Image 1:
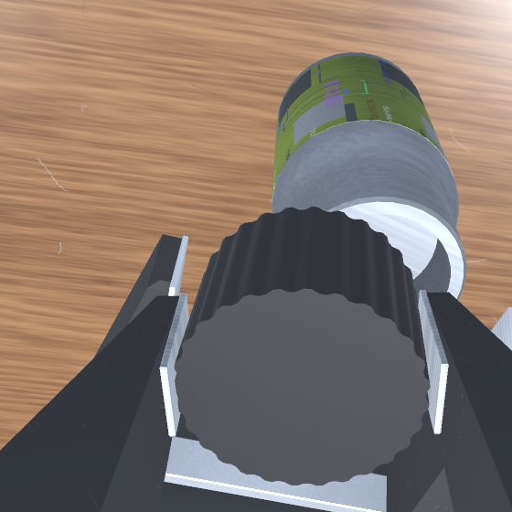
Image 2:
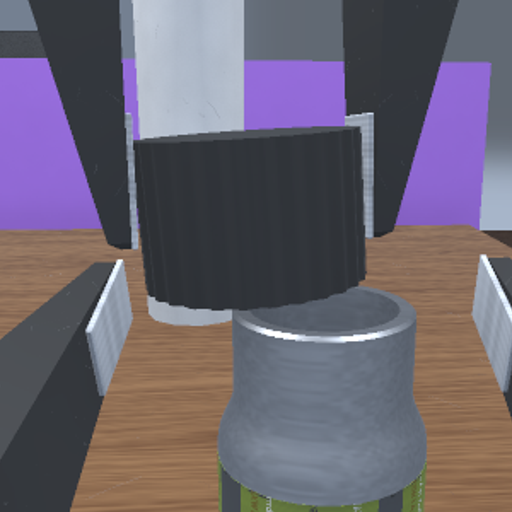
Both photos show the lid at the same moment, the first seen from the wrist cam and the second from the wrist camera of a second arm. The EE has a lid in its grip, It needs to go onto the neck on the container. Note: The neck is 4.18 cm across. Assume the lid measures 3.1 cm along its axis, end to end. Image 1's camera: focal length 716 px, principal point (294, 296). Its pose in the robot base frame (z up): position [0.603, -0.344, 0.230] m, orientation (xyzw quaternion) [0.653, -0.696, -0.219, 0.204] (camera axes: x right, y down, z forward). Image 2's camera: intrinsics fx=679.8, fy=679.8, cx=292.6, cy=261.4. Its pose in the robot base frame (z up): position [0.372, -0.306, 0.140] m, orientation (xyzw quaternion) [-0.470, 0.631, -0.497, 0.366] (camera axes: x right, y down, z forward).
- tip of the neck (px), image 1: (375, 280)
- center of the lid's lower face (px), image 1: (307, 303)
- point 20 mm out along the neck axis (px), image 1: (384, 333)
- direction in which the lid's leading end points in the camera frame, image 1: [0.06, -0.55, 0.84]
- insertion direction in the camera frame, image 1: [0.00, -0.57, 0.82]
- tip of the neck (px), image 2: (323, 306)
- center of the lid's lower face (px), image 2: (257, 278)
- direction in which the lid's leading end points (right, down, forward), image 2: [0.06, 0.97, 0.22]
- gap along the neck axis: 7.9 mm
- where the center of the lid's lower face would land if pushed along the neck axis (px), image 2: (257, 312)
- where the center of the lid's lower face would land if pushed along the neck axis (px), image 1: (307, 284)
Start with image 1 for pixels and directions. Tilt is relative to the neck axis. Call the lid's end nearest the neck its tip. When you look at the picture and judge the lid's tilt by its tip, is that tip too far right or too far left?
The tip is too far right.
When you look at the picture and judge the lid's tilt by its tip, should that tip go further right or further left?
The tip should go further left.
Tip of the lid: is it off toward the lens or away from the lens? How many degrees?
Away from the lens, 2°
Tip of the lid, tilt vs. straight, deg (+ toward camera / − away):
-2°
